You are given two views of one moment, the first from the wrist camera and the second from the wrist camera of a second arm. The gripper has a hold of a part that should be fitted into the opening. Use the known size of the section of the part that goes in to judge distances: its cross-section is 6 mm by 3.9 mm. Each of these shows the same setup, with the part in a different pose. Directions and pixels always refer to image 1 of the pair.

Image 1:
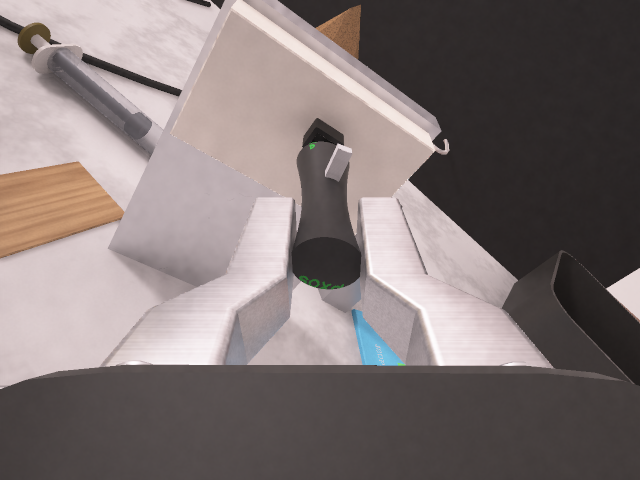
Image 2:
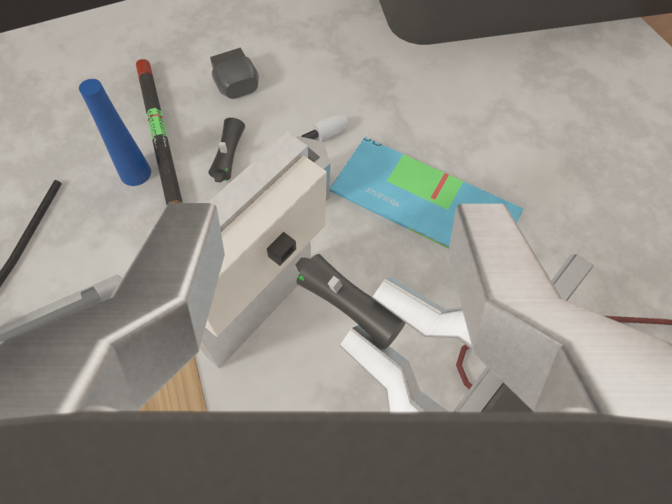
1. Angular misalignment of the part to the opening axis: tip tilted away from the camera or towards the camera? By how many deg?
3 degrees away
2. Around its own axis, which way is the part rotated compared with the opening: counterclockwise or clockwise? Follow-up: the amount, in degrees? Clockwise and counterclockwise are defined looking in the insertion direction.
12 degrees counterclockwise
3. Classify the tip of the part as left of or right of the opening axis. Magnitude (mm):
0 mm

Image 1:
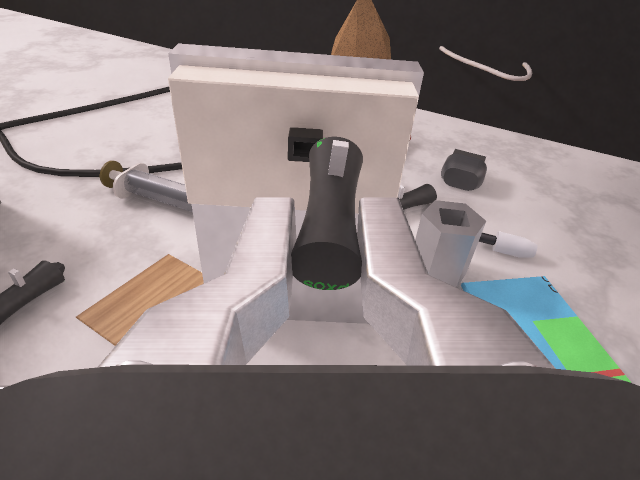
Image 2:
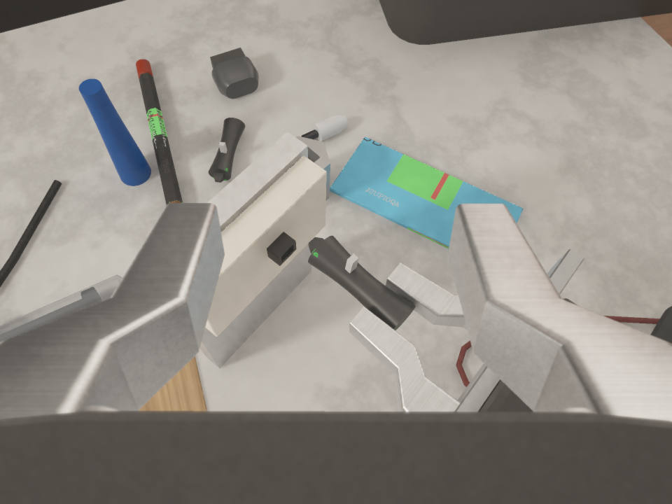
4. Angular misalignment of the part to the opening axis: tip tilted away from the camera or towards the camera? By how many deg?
2 degrees towards
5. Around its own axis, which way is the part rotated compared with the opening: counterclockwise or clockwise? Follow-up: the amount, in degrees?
3 degrees clockwise
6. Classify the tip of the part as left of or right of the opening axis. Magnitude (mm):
9 mm right

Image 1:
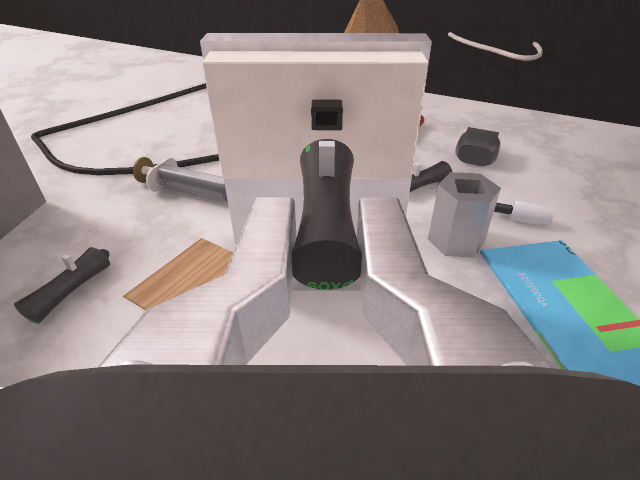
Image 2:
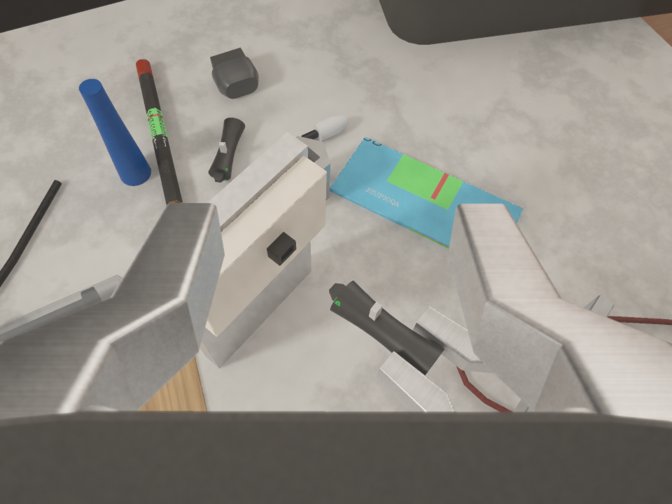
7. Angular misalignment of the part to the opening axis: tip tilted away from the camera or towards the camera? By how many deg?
0 degrees
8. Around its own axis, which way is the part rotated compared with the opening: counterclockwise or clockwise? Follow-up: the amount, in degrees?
0 degrees
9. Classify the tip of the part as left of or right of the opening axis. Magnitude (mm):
0 mm

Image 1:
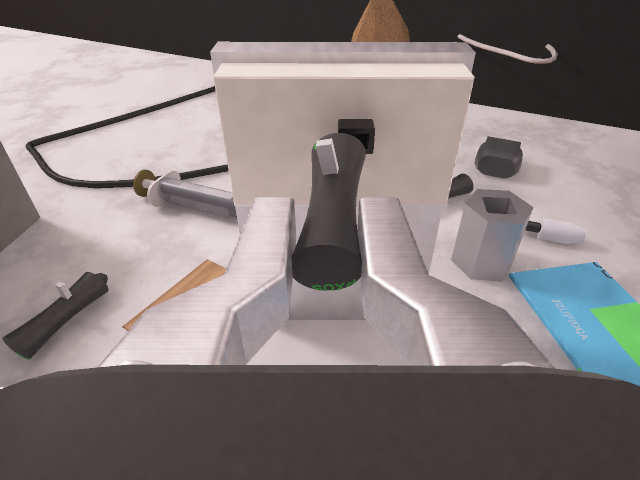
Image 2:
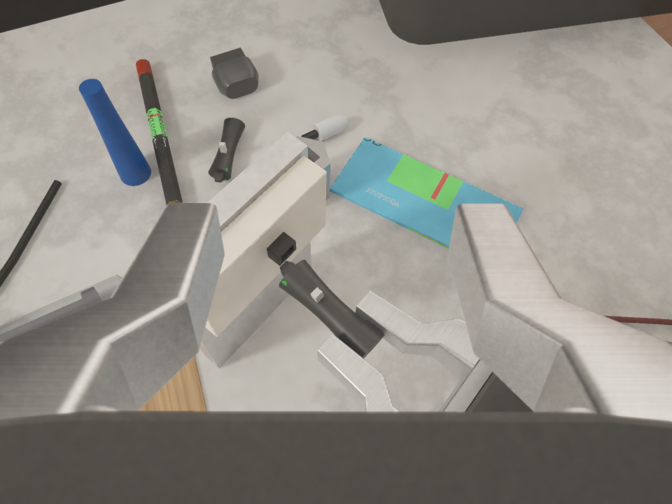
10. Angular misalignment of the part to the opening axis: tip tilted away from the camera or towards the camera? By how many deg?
3 degrees towards
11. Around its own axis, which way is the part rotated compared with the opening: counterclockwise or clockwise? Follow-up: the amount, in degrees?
12 degrees counterclockwise
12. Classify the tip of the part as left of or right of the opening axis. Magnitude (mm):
4 mm left
